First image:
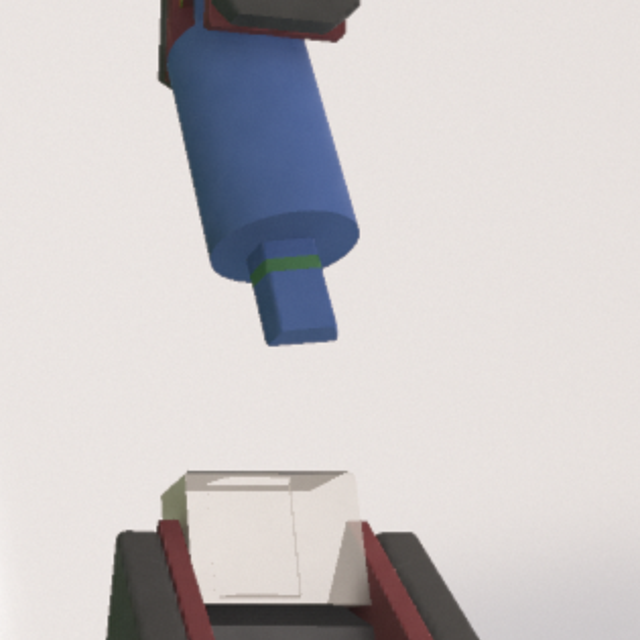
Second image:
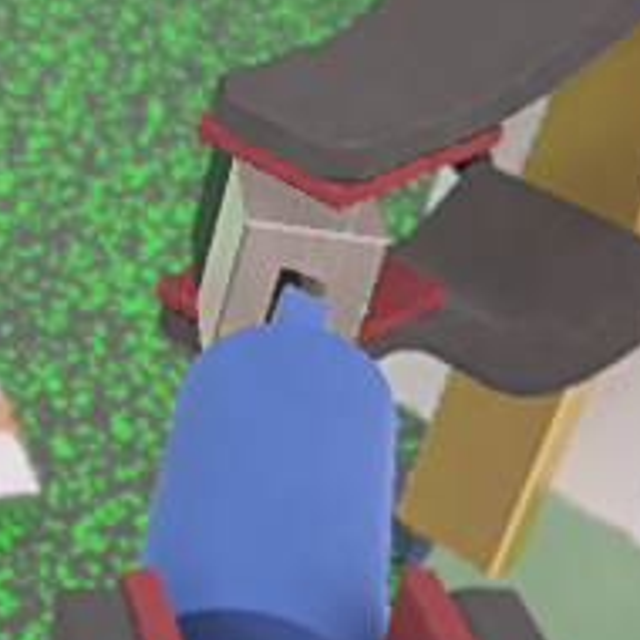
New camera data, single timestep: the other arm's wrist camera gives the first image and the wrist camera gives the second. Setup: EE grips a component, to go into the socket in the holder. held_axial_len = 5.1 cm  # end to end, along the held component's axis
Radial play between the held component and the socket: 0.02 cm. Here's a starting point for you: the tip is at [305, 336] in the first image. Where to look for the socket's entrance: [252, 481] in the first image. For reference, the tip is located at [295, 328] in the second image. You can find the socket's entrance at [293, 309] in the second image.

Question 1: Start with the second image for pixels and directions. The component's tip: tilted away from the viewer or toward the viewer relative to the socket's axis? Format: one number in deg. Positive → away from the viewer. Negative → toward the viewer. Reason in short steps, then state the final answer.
If it were straight, the component would be seen about 34° from end-on
It's seen about 35° from end-on
Its rear end leans 35 - 34 = 1° away from the viewer, so its tip points toward the viewer
So: -1
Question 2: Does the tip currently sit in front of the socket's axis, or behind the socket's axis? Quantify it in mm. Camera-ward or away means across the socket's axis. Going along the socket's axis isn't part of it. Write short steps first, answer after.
The second image: tip at [295, 328], socket at [293, 309]
The first image: tip at [305, 336], socket at [252, 481]
Let g be the gap along the axis, d the offset away from the second image's camera, and s the offset to the right in the second image
s ≈ -0.1 mm
In the second image it looks 1.4 mm out along the axis: 0.54 g + 0.84 d = 1.4
In the first image it looks 14.1 mm out along the axis: 0.98 g + 0.11 d + 0.14 s = 14.1
Solving: g = 15.3 mm, d = -8.2 mm
So: In front, 8.2 mm
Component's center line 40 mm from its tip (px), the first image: [230, 37]
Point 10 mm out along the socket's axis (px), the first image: [243, 377]
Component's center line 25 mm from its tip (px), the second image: [262, 559]
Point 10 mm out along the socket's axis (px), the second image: [307, 378]
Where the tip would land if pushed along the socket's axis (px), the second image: [275, 223]
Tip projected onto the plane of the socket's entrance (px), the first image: [322, 487]
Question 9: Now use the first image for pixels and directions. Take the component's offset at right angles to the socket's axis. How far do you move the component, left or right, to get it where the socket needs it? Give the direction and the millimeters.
6.2 mm left
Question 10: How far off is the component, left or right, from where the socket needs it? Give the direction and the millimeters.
6.2 mm right
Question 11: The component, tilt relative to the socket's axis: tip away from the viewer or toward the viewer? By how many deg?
Toward, 8°
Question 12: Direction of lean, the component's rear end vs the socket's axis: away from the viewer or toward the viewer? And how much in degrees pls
Away, 8°
